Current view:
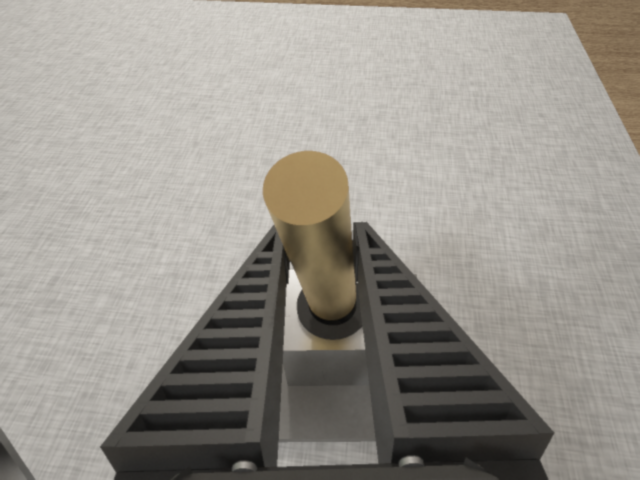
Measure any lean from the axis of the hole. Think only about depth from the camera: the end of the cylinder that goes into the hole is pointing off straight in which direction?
Away from the camera
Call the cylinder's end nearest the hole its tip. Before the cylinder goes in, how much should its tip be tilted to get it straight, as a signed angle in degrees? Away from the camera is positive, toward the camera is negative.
-15°
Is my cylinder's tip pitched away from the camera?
Yes.
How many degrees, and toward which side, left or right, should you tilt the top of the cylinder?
4 degrees, right
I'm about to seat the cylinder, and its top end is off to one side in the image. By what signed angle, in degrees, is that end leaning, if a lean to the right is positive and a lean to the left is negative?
-4°
